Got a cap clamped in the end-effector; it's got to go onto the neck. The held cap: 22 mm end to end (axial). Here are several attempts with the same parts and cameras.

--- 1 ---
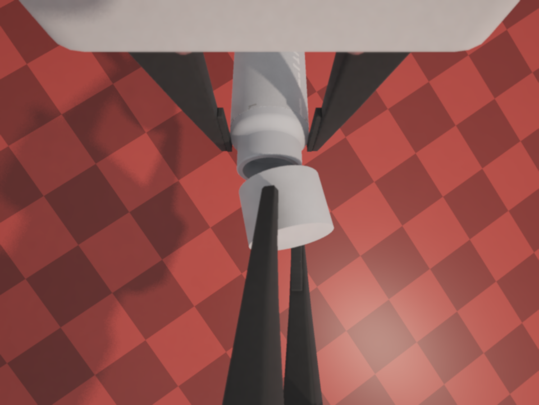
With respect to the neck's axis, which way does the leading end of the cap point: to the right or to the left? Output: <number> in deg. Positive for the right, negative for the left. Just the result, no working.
-12
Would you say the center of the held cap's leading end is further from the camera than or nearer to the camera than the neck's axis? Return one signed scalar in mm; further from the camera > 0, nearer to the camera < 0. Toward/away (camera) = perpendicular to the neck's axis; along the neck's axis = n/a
-2.5
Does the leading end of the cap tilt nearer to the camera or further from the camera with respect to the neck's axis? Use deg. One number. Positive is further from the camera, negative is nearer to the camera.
-2
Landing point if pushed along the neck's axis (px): (278, 168)

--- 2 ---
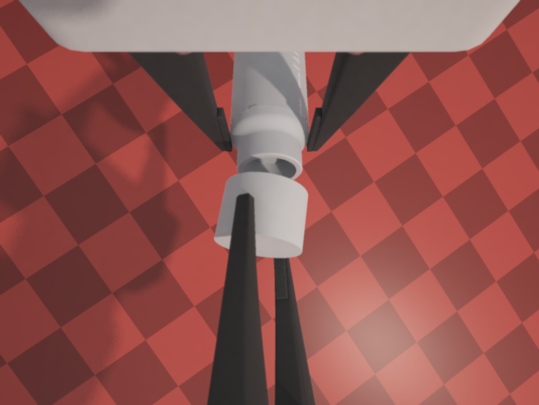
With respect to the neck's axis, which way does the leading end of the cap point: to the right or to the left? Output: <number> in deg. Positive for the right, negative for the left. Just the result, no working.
8
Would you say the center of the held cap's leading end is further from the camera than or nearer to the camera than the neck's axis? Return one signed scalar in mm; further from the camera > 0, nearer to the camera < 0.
-3.8
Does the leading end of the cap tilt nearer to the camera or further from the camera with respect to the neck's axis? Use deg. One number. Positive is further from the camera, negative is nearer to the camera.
-1
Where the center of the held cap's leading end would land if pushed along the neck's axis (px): (266, 166)

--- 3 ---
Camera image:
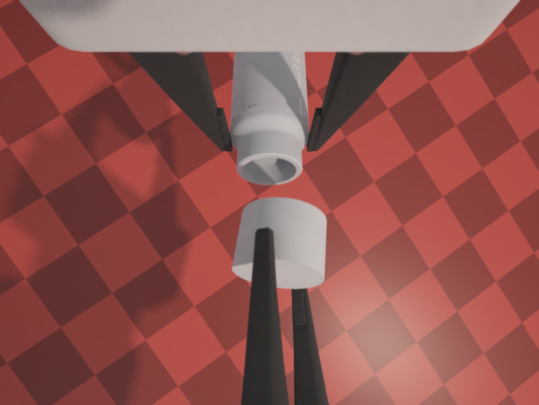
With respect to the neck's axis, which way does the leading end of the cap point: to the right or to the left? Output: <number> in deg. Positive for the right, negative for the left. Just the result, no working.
7
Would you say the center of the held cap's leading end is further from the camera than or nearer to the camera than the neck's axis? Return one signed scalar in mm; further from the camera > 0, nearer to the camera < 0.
-1.5
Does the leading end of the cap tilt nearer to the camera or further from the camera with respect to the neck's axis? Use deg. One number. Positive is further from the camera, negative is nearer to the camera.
7
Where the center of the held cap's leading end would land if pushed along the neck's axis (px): (283, 169)

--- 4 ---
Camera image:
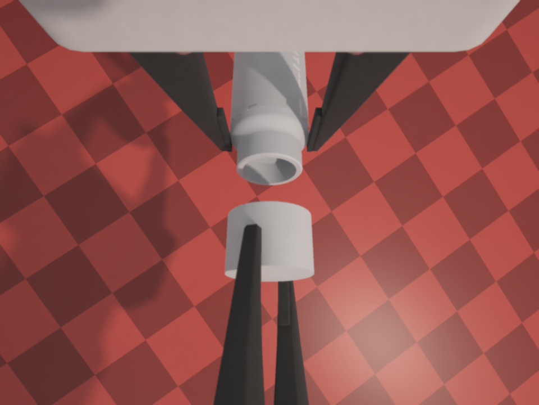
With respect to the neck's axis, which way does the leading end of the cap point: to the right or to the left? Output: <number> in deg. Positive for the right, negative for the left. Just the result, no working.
0
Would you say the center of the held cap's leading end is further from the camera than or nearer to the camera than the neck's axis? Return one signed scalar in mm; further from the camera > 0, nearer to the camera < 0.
0.0
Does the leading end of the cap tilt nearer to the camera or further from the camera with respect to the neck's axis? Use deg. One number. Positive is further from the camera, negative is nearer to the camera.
0
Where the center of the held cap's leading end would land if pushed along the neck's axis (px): (269, 171)

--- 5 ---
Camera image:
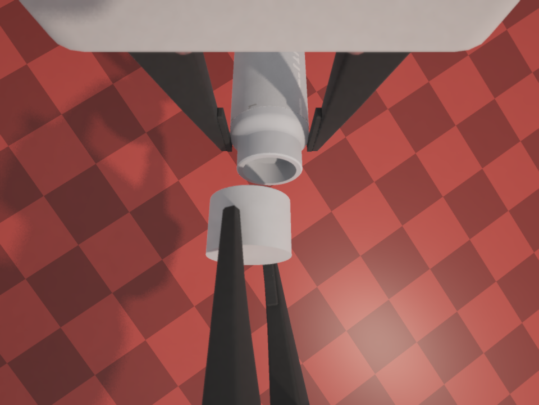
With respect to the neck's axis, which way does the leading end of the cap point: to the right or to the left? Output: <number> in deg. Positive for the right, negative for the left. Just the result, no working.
0
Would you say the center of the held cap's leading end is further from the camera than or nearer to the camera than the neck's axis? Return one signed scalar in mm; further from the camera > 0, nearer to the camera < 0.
2.6
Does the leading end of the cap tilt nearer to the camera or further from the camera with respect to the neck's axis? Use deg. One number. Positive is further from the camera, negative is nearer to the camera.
0
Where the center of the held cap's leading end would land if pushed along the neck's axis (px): (251, 174)

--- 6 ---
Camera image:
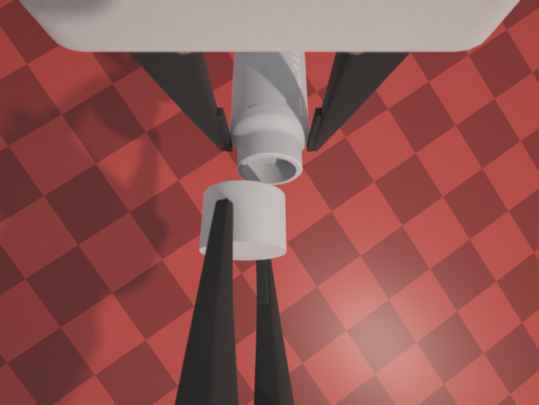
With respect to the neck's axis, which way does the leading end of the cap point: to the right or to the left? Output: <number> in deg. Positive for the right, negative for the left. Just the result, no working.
0
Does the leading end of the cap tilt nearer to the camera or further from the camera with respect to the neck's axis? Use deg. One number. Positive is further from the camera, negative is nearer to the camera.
-2
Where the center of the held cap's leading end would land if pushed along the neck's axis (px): (245, 171)

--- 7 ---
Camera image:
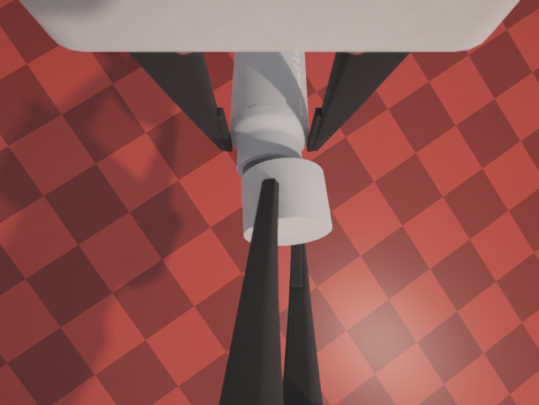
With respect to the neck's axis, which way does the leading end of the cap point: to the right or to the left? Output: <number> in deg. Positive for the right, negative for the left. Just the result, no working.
-4
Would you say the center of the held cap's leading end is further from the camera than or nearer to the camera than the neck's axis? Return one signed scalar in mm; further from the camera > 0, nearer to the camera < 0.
-5.0
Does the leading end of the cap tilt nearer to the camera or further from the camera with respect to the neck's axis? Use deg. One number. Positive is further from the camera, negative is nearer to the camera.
1
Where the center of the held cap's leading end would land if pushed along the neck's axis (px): (282, 165)

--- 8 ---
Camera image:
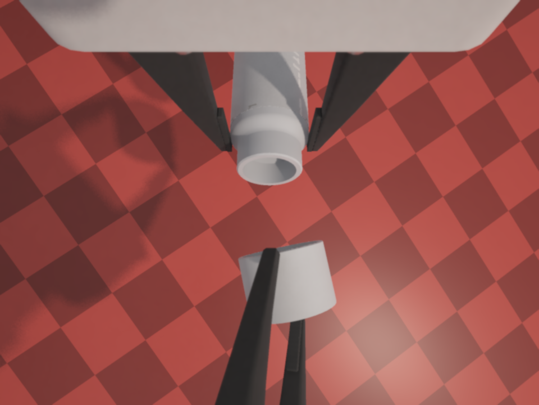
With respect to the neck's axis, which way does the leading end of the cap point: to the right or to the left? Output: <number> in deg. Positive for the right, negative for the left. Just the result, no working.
-12
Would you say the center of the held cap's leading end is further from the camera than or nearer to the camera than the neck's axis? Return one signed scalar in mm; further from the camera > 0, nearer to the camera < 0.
0.4
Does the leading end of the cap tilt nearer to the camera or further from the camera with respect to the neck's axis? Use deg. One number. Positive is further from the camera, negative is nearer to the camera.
-17
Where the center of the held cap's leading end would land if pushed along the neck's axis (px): (279, 171)
